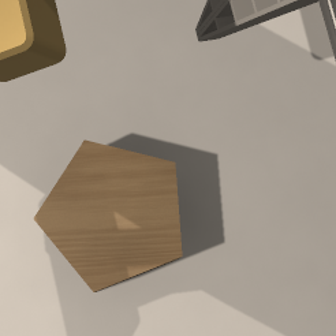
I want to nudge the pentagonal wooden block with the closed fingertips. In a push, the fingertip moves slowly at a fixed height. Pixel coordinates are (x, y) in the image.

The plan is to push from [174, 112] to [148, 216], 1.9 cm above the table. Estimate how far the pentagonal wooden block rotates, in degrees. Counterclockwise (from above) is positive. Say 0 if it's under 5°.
-28
